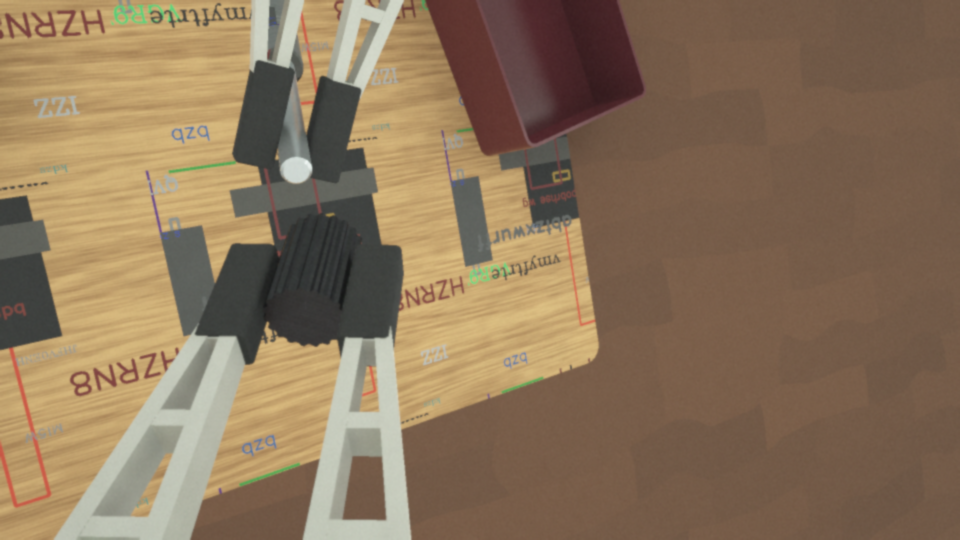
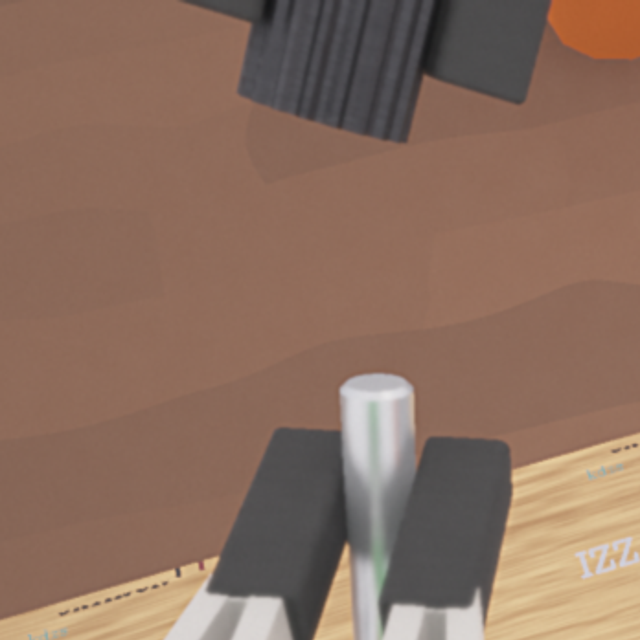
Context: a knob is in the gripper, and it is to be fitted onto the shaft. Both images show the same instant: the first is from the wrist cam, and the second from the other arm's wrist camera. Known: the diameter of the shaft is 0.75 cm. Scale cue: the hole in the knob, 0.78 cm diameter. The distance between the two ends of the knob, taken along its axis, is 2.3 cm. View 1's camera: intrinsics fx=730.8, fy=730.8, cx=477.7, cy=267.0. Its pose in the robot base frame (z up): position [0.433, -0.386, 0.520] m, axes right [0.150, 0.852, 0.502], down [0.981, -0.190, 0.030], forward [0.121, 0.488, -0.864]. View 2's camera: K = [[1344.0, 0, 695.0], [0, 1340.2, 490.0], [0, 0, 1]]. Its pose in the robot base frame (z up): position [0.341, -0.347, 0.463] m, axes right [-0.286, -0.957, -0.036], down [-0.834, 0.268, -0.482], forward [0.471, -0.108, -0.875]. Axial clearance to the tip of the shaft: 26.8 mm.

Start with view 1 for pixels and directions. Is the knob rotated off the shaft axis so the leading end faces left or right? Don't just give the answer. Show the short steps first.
Leading end at (325, 242)
20 mm back along its center line: (307, 309)
If it were straight, that would be at (336, 306)
The difference has a component of 28.7 px left
At about 5.26 px/mm, that's 28.7 / 5.26 = 5.5 mm
Its back end leans asin(5.5 / 20) = 16° that way, so its leading end points right
Answer: right
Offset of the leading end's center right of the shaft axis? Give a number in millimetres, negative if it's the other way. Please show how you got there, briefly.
Leading end at (325, 242), shaft at (296, 172)
Gap along the axis ≈ 26.8 mm
Pushed straight on, it lands at (313, 174)
Its miss has a component of 16.2 px right
Scale that way ≈ 4.26 px/mm
Offset = 16.2 / 4.26 = 3.8 mm
Answer: 3.8
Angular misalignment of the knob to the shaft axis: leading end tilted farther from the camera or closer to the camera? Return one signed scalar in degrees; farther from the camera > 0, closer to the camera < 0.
-1
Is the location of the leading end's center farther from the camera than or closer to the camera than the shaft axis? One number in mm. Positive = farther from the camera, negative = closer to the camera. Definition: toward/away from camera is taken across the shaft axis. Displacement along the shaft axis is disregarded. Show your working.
View 1: leading end at (325, 242), shaft at (296, 172)
View 2: leading end at (323, 118), shaft at (376, 383)
Let g be the gap along the axis, d the offset away from view 1's camera, and s the offset to the right in view 1
s ≈ 3.8 mm
In view 1 it looks 15.6 mm out along the axis: 0.54 g + 0.84 d - 0.02 s = 15.6
In view 2 it looks 25.7 mm out along the axis: 0.95 g + 0.3 d - 0.04 s = 25.7
Solving: g = 26.7 mm, d = 1.5 mm
Answer: 1.5
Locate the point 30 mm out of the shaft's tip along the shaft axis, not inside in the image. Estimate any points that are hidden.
(307, 250)
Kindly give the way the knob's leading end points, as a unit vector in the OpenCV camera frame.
[0.02, -0.67, 0.74]
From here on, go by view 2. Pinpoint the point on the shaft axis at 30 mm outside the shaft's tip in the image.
(364, 85)
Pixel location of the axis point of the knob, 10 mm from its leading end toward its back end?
(347, 14)
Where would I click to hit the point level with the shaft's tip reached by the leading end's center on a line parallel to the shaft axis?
(337, 381)
